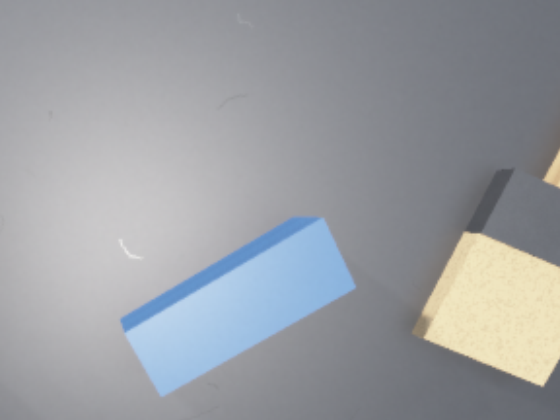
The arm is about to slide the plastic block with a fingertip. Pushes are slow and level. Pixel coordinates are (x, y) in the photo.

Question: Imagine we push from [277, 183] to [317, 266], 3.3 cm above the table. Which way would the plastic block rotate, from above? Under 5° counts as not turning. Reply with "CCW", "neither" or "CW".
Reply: CW
